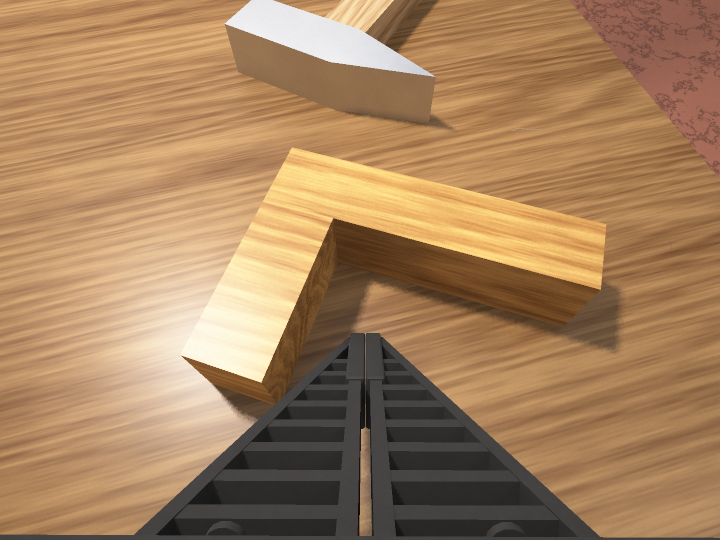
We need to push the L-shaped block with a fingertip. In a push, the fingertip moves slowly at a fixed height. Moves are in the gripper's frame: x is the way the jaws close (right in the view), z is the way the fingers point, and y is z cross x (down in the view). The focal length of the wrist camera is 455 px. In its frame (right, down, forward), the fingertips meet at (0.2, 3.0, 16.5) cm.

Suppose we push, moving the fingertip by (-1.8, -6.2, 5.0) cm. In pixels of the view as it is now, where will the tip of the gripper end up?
(324, 182)

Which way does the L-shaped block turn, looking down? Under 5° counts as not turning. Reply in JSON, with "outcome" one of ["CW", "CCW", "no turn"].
{"outcome": "CW"}
